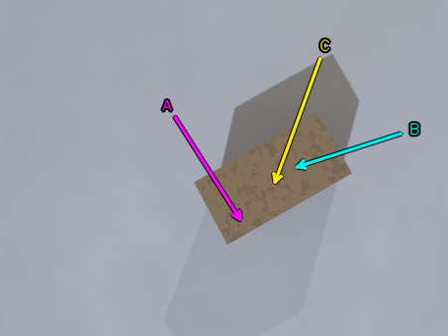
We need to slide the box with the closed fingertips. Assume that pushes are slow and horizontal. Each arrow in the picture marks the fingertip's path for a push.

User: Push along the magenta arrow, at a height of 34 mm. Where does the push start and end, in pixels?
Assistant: From [174, 117] to [240, 219]

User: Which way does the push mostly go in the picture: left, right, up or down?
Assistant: down

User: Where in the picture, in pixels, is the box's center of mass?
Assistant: [277, 173]

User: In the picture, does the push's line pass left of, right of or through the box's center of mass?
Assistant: Left of it

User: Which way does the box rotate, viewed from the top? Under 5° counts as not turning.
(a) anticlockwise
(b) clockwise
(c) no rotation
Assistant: a
